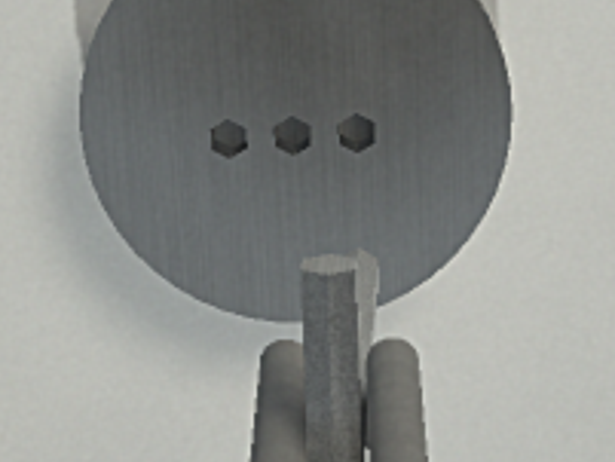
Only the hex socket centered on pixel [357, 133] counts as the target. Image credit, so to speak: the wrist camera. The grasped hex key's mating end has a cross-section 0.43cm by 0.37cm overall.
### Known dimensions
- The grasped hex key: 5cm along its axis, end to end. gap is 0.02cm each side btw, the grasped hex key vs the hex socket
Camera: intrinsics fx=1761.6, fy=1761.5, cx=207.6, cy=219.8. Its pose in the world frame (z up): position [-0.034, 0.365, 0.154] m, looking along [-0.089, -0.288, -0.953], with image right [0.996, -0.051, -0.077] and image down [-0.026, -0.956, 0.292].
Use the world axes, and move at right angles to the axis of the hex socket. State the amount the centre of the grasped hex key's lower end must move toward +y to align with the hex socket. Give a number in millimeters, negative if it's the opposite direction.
5.7
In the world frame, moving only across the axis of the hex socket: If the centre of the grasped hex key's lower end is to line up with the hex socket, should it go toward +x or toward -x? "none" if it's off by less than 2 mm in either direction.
none
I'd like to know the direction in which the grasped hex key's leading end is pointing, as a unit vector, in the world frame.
[0.04, 0.01, -1.00]
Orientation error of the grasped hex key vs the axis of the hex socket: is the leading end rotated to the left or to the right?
Right
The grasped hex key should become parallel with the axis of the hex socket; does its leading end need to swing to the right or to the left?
Left
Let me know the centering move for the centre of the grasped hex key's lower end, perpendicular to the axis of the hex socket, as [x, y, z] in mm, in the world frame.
[0.1, 5.7, 0.0]
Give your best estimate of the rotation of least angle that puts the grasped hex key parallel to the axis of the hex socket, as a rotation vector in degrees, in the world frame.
[0, 2, 0]
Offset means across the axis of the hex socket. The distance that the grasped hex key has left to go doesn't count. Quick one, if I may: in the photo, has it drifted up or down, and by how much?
Down, 5.7 mm
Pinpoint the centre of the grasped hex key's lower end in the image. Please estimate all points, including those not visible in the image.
(358, 268)
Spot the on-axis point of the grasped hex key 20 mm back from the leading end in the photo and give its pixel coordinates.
(350, 344)
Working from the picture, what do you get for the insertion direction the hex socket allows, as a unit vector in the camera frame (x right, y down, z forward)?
[0.08, -0.29, 0.95]
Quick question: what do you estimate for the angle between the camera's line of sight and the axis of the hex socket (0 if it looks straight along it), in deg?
14
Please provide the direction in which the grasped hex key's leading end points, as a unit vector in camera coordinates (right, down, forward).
[0.11, -0.30, 0.95]
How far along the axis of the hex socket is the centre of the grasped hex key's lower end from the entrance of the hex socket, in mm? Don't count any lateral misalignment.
Can't tell exactly from nearly end-on: probably 22 to 43 mm. A side view would settle it.
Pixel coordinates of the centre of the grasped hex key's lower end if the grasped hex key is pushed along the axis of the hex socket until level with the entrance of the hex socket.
(357, 182)
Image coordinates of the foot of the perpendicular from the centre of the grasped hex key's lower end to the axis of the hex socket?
(358, 211)
